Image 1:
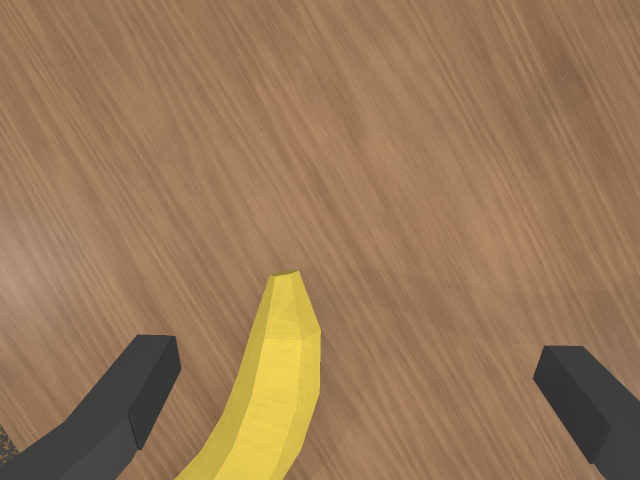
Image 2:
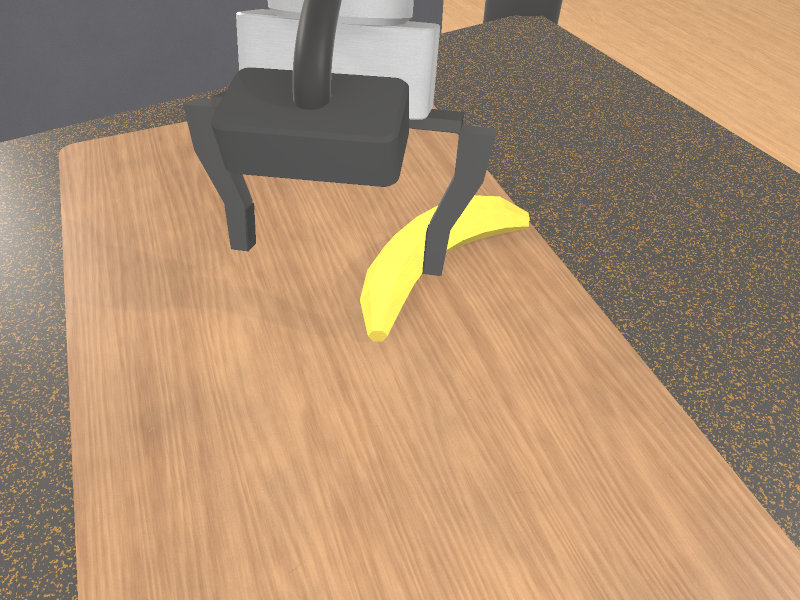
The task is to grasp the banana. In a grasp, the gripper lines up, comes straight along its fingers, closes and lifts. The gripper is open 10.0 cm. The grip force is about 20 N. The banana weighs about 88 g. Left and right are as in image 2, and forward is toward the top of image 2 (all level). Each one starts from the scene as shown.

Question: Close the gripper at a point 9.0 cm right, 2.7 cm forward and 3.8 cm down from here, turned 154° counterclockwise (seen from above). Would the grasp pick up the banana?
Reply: No

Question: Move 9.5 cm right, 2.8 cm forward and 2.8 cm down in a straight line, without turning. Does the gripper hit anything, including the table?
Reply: Yes.

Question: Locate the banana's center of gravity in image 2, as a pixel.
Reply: [432, 245]

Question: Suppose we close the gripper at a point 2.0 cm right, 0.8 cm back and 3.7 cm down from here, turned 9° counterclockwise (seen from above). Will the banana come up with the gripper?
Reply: No

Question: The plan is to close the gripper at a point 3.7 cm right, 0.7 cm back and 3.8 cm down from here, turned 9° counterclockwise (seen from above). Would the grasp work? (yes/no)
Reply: no

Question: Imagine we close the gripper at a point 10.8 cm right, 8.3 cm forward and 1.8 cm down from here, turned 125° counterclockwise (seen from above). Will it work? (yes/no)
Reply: no

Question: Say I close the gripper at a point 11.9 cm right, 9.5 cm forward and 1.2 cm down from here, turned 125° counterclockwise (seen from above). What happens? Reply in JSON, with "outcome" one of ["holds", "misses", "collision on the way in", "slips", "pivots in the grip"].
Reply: {"outcome": "misses"}

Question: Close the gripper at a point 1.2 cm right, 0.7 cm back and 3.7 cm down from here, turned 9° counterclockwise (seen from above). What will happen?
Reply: It slips out of the fingers as they lift.

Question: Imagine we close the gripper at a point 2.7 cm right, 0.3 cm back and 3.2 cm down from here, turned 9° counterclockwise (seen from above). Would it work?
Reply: No
